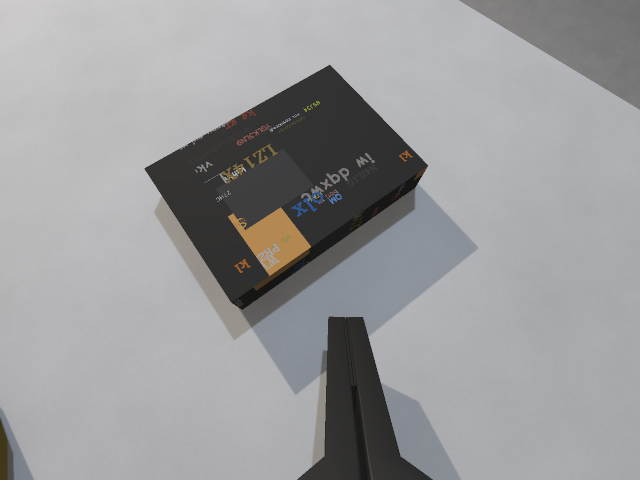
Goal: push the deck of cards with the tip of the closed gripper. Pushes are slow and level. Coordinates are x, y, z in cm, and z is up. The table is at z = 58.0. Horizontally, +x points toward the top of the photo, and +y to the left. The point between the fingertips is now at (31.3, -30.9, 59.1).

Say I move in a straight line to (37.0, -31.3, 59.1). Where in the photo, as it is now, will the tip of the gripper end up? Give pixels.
(351, 190)

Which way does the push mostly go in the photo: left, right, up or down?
up

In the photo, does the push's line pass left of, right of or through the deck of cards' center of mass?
Right of it

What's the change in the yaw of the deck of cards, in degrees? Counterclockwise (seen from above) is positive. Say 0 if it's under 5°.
23
